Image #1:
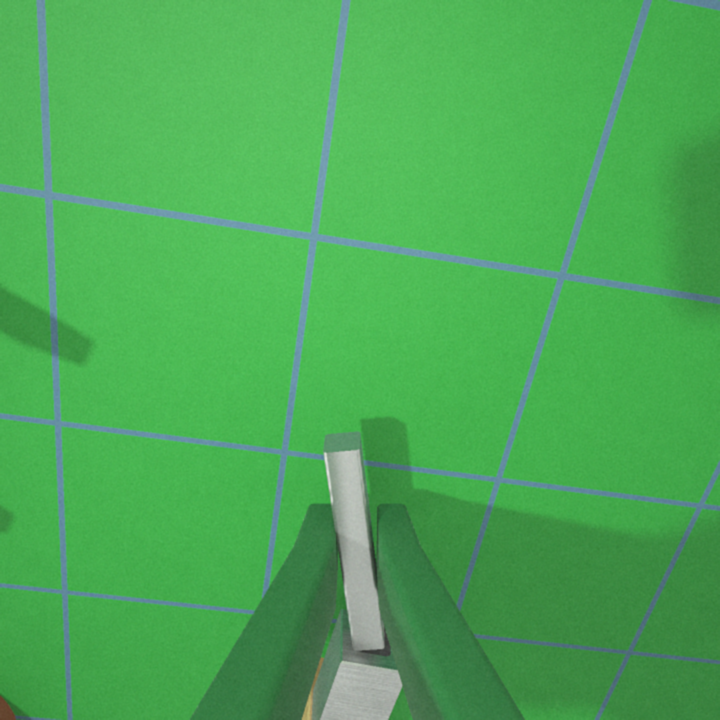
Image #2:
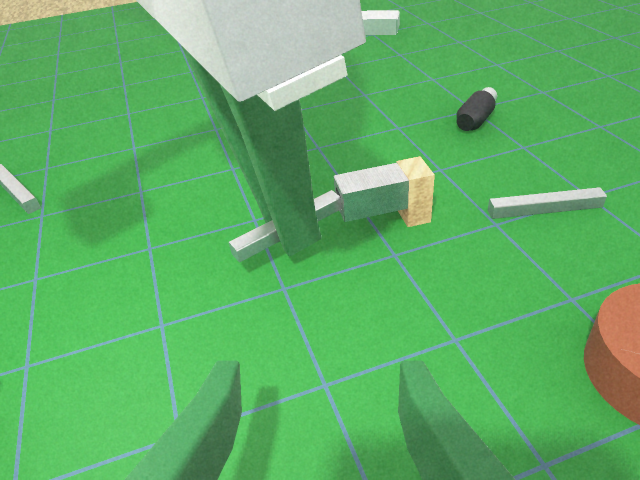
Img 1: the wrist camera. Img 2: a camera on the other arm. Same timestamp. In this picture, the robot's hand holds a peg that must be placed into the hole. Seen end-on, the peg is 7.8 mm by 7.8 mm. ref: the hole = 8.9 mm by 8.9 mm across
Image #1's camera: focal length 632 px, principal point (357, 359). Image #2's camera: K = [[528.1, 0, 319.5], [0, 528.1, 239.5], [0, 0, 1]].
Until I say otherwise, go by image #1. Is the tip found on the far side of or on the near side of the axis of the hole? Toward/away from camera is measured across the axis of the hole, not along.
near side
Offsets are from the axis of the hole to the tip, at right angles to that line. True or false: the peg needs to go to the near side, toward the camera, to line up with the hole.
False
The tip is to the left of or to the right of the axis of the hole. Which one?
left
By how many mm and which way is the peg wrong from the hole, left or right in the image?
1.2 mm left
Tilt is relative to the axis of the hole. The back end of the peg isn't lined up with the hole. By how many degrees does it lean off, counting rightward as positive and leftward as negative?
-20°
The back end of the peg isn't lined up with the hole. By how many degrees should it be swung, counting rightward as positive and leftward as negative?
+20°
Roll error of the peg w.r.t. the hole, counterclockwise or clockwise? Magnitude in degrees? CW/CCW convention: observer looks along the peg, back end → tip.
clockwise, 2 degrees
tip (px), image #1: (368, 636)
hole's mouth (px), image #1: (373, 639)
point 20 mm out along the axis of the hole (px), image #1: (395, 580)
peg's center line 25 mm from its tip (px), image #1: (357, 557)
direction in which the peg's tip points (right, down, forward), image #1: [0.11, 0.91, 0.39]
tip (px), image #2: (336, 199)
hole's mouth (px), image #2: (338, 198)
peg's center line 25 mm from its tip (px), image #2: (293, 222)
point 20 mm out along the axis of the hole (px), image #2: (298, 207)
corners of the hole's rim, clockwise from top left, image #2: (335, 186), (340, 196), (341, 211), (336, 201)
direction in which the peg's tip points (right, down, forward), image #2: [0.81, -0.44, 0.38]
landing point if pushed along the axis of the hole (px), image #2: (339, 199)
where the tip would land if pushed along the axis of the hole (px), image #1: (367, 641)
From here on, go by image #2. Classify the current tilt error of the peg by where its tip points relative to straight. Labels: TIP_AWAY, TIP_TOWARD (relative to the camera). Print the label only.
TIP_AWAY
